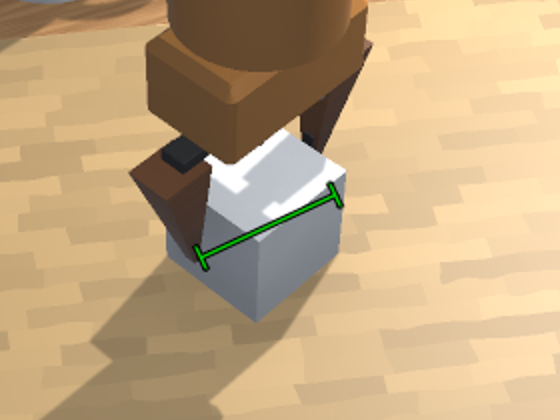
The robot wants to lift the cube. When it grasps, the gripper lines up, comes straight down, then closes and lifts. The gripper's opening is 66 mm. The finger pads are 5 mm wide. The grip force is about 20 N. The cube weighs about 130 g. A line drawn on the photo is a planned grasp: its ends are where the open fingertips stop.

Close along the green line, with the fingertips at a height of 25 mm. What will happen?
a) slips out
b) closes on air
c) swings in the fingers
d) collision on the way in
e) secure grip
e
